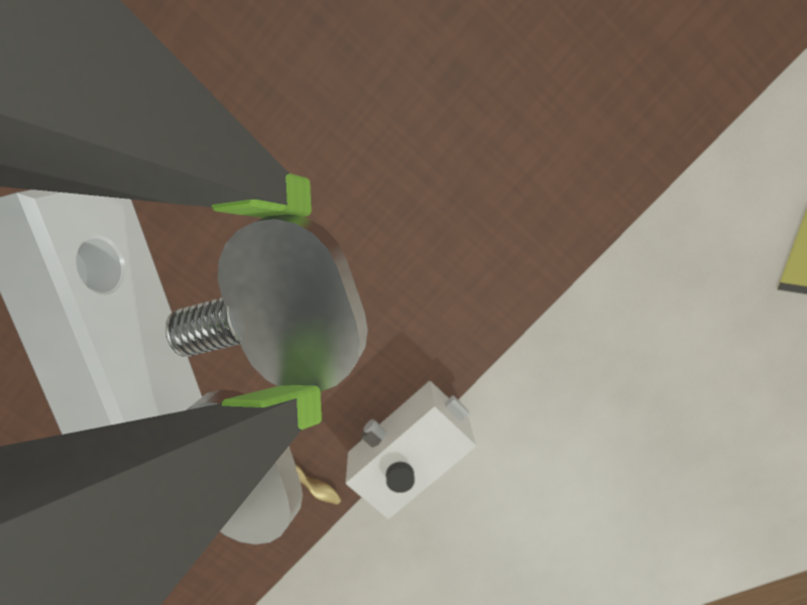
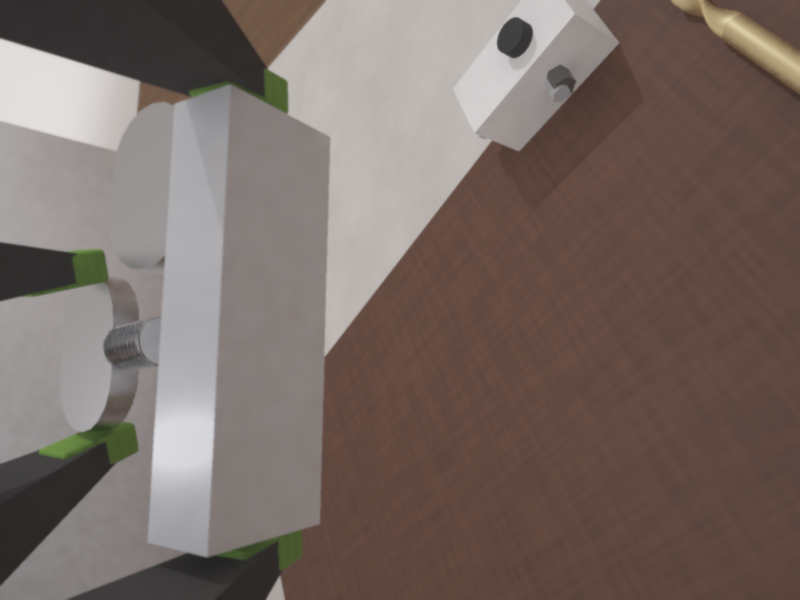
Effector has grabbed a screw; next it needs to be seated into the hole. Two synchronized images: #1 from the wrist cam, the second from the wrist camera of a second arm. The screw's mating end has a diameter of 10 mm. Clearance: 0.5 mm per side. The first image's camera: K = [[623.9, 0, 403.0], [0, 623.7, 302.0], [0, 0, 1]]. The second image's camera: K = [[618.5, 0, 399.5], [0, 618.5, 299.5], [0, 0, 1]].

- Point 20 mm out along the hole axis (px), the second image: (131, 425)
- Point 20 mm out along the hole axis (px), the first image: (180, 249)
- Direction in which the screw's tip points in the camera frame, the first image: [-0.93, 0.23, 0.28]
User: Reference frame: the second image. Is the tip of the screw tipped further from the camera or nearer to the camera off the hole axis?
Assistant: Nearer
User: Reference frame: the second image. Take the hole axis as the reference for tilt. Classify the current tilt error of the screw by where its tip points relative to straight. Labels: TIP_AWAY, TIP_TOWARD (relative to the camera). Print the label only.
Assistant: TIP_TOWARD
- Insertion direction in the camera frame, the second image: [0.84, -0.06, -0.53]
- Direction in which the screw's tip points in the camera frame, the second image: [0.77, -0.14, -0.62]
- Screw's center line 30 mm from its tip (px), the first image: (312, 300)
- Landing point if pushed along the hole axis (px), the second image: (205, 339)
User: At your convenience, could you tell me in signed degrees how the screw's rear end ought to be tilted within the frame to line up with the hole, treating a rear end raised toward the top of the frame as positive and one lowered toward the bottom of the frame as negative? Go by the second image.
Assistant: +4°
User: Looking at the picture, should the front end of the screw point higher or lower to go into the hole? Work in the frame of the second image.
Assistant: lower
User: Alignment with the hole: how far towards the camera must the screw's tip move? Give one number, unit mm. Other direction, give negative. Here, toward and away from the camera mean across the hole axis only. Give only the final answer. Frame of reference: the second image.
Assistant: 0.0
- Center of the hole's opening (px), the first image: (101, 264)
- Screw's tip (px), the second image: (161, 340)
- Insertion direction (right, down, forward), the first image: [-0.92, 0.12, 0.37]
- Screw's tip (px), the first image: (180, 333)
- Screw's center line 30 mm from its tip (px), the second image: (90, 353)
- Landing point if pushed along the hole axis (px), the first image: (131, 340)
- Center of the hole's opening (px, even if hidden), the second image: (199, 431)
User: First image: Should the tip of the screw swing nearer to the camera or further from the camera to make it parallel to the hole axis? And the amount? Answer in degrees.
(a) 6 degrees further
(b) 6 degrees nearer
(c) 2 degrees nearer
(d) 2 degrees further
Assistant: a
